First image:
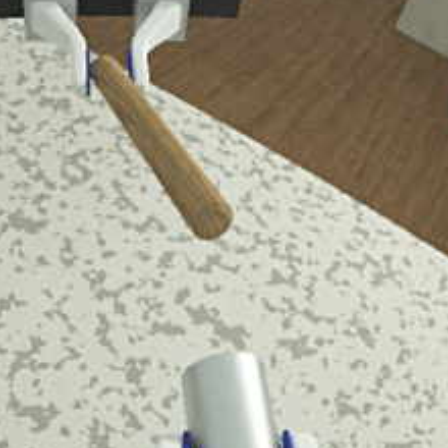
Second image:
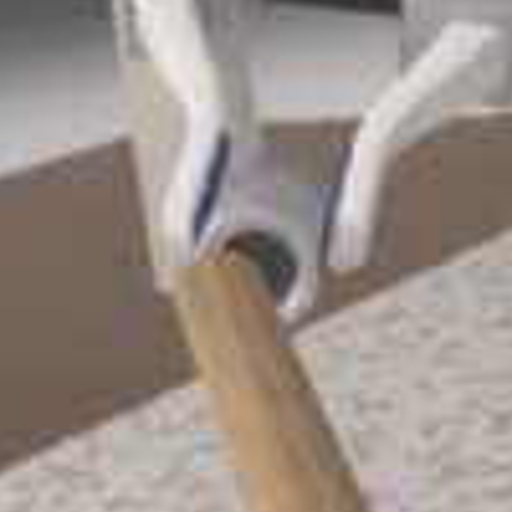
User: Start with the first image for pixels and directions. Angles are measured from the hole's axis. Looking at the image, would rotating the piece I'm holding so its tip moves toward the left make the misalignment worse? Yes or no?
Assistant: No
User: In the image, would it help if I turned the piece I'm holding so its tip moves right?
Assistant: No
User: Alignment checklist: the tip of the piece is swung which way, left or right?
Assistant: right
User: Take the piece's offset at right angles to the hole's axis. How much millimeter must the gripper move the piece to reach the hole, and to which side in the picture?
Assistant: 3.4 mm to the left
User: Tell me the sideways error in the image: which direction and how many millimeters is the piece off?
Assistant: Right, 3.4 mm
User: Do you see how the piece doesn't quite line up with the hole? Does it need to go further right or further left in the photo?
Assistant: It needs to go further left.
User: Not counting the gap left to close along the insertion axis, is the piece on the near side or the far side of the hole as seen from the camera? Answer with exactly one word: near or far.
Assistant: near
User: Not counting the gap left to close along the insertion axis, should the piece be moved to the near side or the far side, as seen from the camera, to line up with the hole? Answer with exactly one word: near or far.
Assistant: far
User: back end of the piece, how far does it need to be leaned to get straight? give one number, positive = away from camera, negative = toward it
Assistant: -10°
